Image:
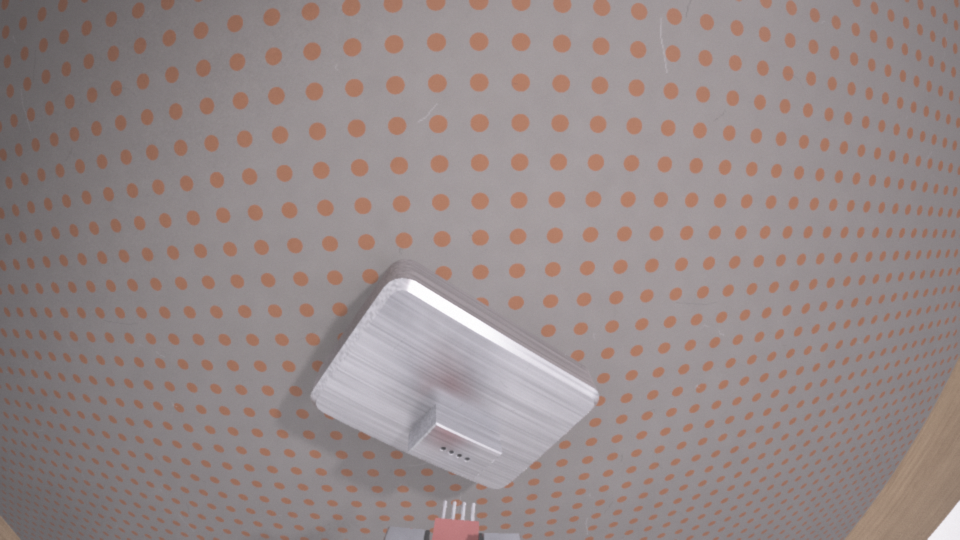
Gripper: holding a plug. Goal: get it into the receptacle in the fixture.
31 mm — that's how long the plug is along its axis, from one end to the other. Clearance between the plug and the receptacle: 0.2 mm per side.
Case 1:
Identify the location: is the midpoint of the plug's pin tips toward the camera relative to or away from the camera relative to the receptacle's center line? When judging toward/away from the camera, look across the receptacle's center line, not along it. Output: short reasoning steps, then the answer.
Tip at [459, 502], receptacle at [455, 454]
Gap along the axis ≈ 7.0 mm
Pushed straight in, it lands at [458, 483]
Its miss has a component of 29.1 px away from the camera
Scale that way ≈ 2.34 px/mm
Offset = 29.1 / 2.34 = 12.4 mm
Final answer: Away
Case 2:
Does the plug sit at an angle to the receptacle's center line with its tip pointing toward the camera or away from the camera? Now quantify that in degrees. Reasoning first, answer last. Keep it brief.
Tip at [459, 502]
10 mm back along its center line: [456, 530]
If it were straight, that would be at [461, 532]
The difference has a component of 2.4 px toward the camera
At about 2.04 px/mm, that's 2.4 / 2.04 = 1.2 mm
Its tail end leans asin(1.2 / 10) = 7° that way, so its tip points away from the camera
Final answer: 7° away
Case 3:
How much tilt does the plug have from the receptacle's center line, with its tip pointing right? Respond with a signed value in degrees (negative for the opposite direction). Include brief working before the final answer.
Tip at [459, 502]
10 mm back along its center line: [456, 530]
If it were straight, that would be at [461, 532]
The difference has a component of 4.5 px left
At about 3.95 px/mm, that's 4.5 / 3.95 = 1.1 mm
Its tail end leans asin(1.1 / 10) = 6° that way, so its tip points right
Final answer: +6
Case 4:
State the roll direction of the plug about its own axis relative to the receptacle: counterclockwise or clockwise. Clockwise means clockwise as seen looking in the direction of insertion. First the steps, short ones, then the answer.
Across its tip, its midline runs from [443, 501] to [475, 504]
Matched to the receptacle, that would run from [446, 496] to [472, 509]
So it's rolled about 33° counterclockwise
Final answer: Counterclockwise
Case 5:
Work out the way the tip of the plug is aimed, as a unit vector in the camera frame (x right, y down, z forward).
[0.04, -0.31, 0.95]
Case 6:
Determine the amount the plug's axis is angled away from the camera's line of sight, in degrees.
47
